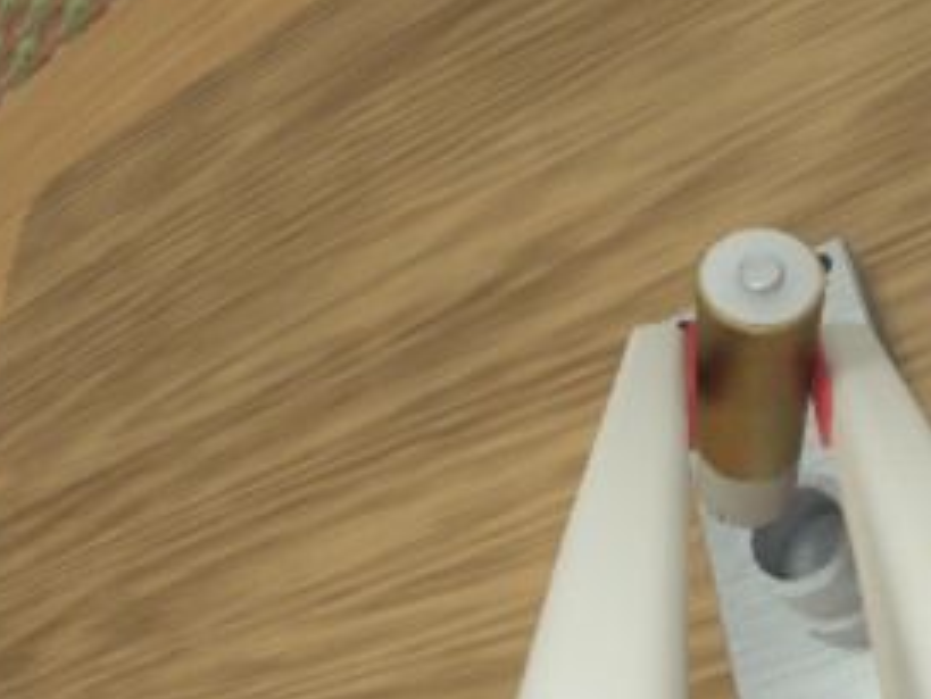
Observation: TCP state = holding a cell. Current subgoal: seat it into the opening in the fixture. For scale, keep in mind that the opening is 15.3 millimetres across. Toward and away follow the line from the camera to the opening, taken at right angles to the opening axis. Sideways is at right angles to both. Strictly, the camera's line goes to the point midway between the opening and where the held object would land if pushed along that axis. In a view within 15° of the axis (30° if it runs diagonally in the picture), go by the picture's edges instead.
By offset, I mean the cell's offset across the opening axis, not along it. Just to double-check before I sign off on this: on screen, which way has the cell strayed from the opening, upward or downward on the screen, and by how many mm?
Upward, 1.0 mm
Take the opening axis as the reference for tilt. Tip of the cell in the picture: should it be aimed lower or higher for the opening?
higher
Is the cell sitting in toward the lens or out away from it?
out
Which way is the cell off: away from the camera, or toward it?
away
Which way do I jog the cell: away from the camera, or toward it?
toward
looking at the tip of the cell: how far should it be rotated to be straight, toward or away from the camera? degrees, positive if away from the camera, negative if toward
-18°
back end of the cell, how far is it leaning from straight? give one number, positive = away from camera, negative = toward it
-18°
